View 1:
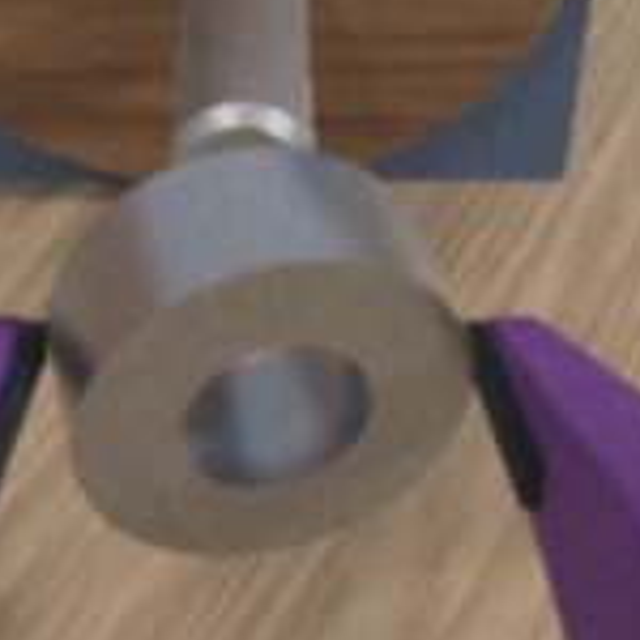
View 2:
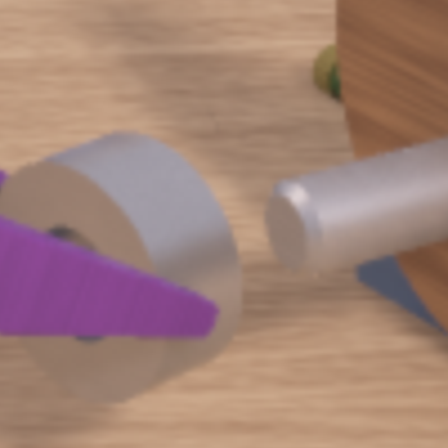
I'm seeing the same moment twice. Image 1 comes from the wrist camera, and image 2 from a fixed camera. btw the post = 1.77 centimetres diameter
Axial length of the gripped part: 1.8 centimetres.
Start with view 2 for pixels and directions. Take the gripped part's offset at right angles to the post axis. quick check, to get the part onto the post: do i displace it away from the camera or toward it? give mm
away from the camera, 0.9 mm
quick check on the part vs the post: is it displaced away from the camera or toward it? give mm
toward the camera, 0.9 mm
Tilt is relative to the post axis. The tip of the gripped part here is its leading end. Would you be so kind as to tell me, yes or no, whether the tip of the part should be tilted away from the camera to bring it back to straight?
No
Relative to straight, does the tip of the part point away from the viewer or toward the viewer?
away
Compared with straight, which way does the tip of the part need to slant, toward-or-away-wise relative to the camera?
Toward the camera
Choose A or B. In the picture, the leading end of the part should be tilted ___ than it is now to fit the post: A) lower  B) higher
A
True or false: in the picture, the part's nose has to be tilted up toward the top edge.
False
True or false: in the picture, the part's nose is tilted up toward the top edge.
True
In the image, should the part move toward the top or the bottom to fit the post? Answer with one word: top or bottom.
bottom
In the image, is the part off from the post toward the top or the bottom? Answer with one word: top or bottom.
top
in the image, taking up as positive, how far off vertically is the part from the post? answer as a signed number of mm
+2.8 mm
